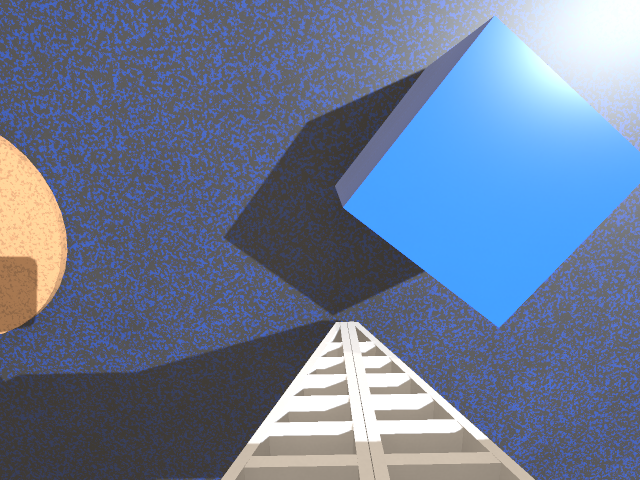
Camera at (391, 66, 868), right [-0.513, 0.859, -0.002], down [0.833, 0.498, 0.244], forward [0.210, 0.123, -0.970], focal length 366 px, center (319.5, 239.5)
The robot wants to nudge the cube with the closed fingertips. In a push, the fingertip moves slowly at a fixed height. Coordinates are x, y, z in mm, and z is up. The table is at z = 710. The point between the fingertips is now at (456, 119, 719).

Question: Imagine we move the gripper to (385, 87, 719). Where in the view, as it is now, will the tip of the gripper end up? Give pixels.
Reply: (374, 161)

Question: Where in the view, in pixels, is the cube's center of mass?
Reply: (457, 178)

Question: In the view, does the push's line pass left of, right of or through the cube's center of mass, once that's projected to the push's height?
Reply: Left of it

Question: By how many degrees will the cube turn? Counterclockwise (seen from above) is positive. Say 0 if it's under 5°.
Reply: -27
